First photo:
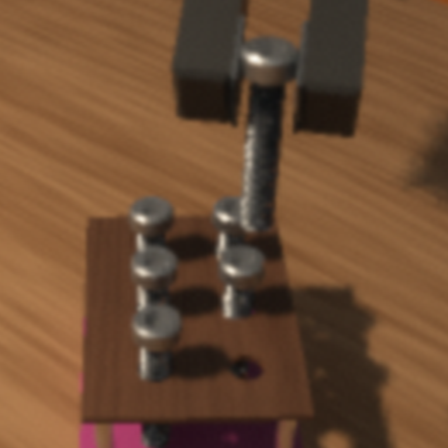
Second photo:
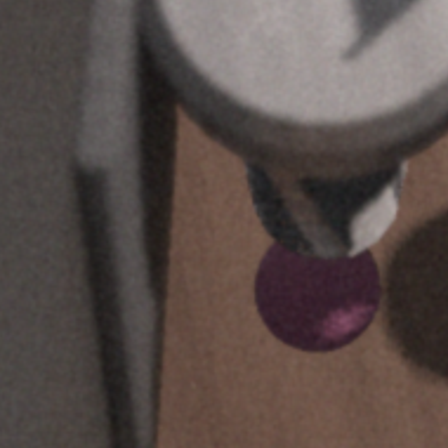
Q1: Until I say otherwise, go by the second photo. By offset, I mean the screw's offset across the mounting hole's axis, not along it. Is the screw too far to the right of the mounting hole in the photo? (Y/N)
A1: Y
